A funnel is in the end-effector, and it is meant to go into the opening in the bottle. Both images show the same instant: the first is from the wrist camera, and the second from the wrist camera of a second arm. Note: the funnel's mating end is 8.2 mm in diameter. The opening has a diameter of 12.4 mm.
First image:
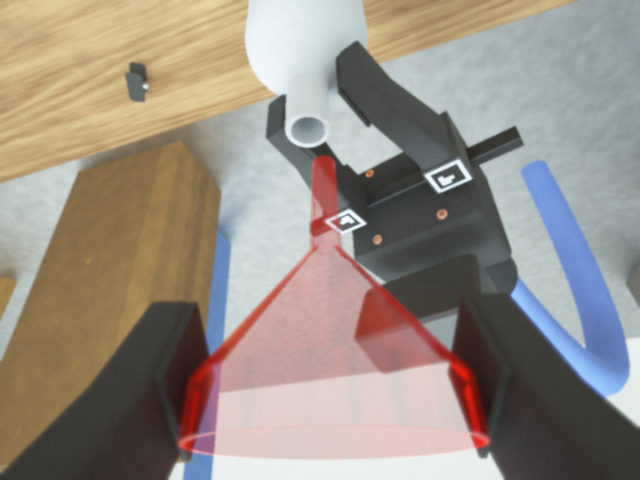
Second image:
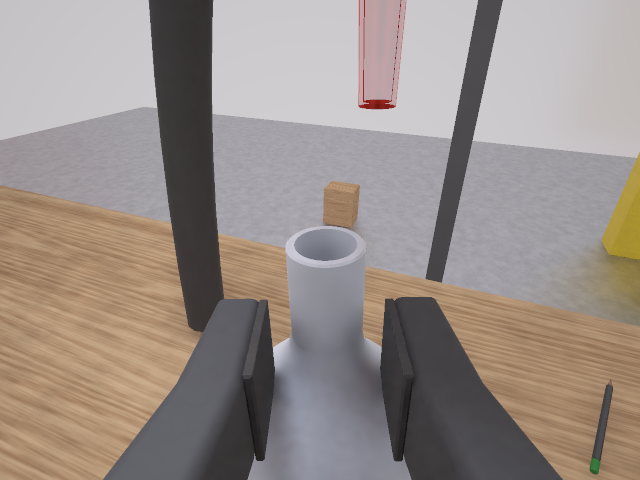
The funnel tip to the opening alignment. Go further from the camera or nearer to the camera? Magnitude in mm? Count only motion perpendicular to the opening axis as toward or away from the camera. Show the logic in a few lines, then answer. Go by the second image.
The second image: tip at (376, 106), opening at (325, 243)
The first image: tip at (323, 163), opening at (308, 131)
Let g be the gap along the axis, d the offset away from the second image's camera, and s the offset to the right in the second image
s ≈ 9.0 mm
In the second image it looks 23.9 mm out along the axis: 0.86 g + 0.5 d - 0.03 s = 23.9
In the first image it looks 9.4 mm out along the axis: 0.67 g - 0.62 d - 0.42 s = 9.4
Solving: g = 24.9 mm, d = 5.6 mm
So: nearer, 5.6 mm
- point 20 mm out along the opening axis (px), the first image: (308, 174)
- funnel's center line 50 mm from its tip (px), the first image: (328, 327)
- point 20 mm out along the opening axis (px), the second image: (324, 142)
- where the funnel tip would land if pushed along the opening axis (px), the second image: (370, 231)
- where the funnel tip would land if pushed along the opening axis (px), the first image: (320, 108)
